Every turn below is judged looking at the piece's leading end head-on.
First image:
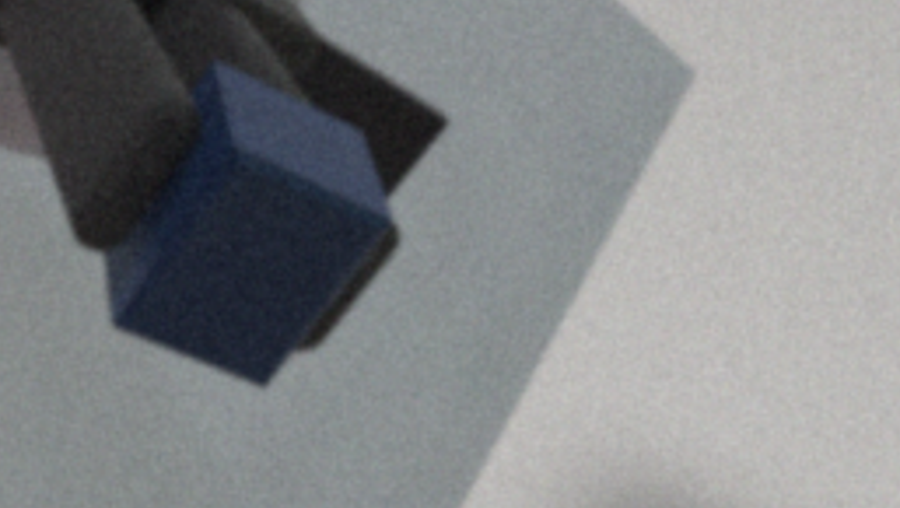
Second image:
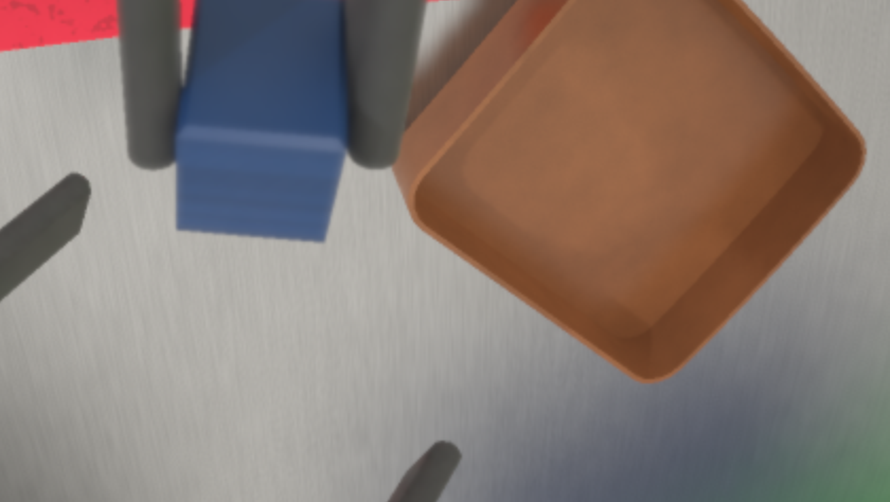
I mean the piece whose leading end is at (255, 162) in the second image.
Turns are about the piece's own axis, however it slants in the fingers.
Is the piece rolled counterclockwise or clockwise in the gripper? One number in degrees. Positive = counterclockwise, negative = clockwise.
5
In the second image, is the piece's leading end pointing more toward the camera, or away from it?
away
